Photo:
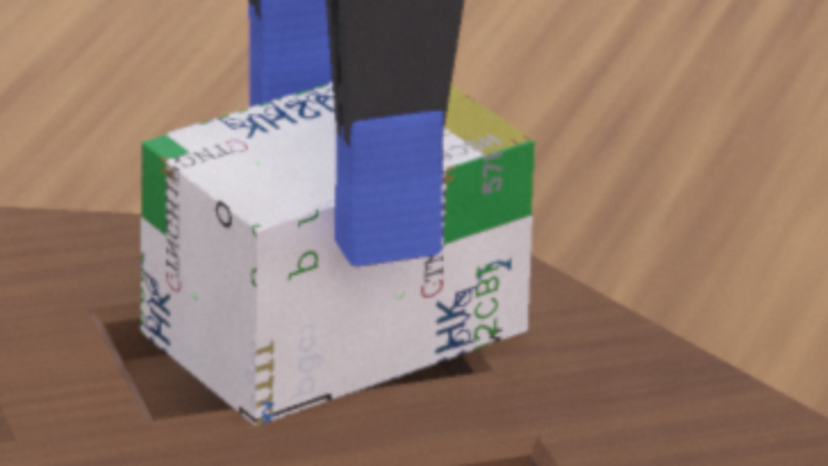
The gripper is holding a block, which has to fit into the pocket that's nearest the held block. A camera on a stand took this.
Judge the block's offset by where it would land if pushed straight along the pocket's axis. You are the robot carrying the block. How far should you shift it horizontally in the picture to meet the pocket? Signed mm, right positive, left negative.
-7.6 mm
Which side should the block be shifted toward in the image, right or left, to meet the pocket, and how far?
Left, 7.6 mm
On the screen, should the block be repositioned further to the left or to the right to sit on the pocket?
It should be repositioned further to the left.
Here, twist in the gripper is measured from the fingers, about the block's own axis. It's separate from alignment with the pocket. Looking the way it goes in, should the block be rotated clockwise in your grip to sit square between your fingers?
Yes
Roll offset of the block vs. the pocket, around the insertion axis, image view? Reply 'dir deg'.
ccw 18
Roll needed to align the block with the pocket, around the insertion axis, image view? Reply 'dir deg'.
cw 18
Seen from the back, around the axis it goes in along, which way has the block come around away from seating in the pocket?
Counterclockwise
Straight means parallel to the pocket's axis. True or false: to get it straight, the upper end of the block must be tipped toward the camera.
False
